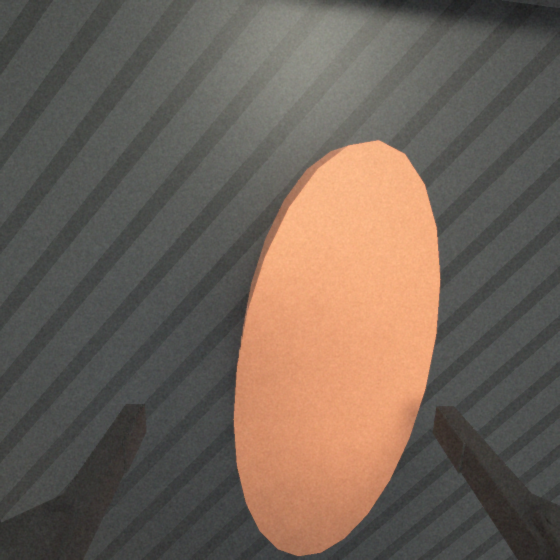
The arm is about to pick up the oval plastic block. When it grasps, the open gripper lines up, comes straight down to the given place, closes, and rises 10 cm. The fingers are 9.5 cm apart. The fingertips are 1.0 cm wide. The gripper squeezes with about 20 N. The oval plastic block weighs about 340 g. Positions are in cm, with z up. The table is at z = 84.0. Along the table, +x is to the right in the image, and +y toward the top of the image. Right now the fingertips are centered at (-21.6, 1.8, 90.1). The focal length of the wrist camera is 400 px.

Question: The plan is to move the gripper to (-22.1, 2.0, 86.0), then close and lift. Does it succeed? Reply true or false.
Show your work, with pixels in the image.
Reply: Open fingertips: (163, 357) and (386, 359)
Their height above the table: 2.0 cm
Way in: a finger hits the oval plastic block at (399, 392).
Answer: false

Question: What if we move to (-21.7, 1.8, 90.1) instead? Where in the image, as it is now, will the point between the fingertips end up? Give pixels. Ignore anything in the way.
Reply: (289, 418)

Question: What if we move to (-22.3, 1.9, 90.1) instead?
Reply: (272, 416)

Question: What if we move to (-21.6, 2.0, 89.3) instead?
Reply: (290, 400)
